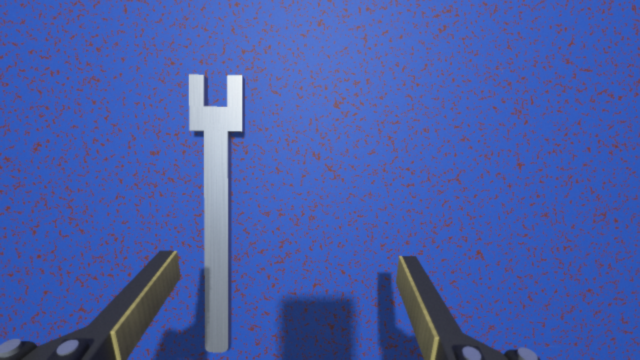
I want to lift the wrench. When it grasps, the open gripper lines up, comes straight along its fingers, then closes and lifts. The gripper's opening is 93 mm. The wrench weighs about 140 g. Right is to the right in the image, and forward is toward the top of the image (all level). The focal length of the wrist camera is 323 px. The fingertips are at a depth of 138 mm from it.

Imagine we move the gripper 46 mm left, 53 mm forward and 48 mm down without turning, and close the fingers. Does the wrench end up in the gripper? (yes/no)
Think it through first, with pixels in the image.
Open fingertips: (130, 144) and (296, 148)
Their height above the table: 6 mm
Way in: clear.
The fingers overlap it by 4 mm from their tips.
Width at the pads: 13 mm
Once gripped, the pads press on it head-on.
Weight: about 140 g
Center of mass: (218, 203)
The pads can hold that.
Answer: yes

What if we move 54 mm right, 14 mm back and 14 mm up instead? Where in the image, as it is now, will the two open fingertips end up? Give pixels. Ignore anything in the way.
(306, 309) and (542, 314)

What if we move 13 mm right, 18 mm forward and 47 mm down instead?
(235, 205) and (399, 209)
